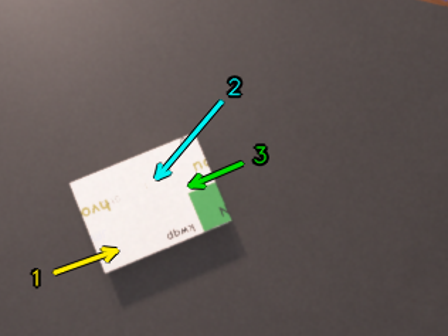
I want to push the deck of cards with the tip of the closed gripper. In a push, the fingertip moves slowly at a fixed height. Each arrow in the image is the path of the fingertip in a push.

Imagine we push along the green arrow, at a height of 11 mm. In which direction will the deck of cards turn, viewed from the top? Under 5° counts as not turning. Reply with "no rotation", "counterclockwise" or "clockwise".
no rotation
